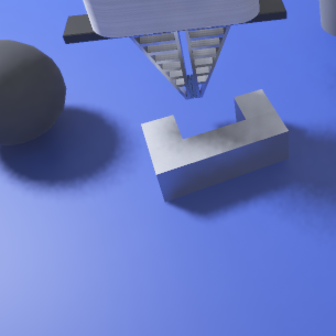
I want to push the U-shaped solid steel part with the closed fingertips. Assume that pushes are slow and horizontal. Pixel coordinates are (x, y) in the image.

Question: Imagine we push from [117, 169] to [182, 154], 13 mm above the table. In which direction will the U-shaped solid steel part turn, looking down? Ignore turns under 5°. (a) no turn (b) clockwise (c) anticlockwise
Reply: a
